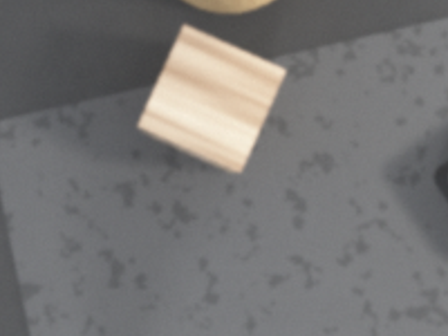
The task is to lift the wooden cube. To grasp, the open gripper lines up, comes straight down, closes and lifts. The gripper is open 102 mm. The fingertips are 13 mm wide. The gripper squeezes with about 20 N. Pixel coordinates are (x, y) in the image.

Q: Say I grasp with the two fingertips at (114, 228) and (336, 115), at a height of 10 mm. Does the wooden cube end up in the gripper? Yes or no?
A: No
